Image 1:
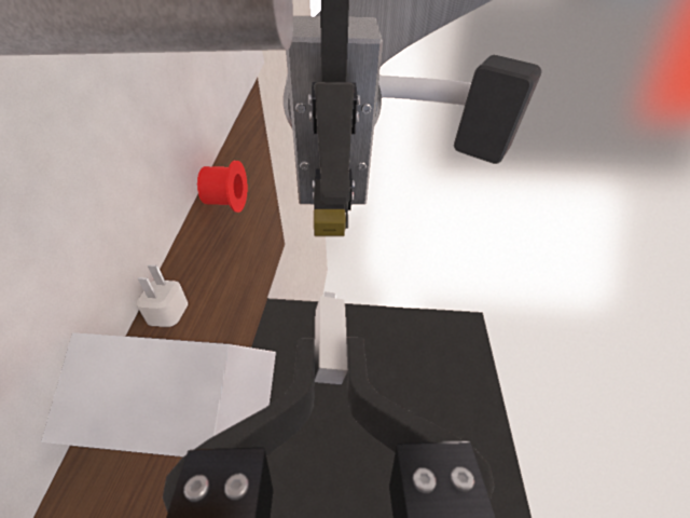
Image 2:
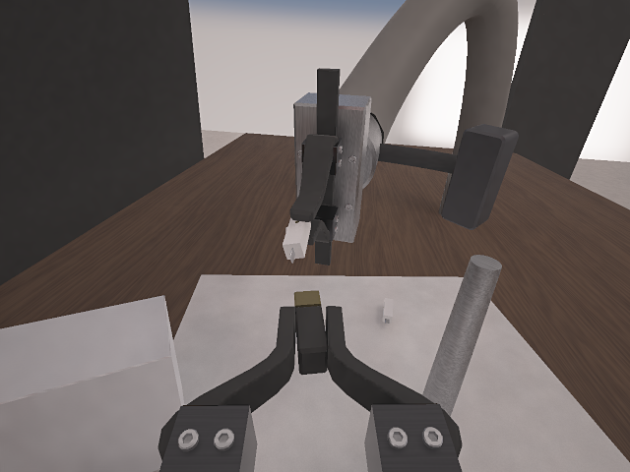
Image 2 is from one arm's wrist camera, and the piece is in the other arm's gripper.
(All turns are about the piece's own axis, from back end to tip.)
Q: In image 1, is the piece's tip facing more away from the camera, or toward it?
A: away
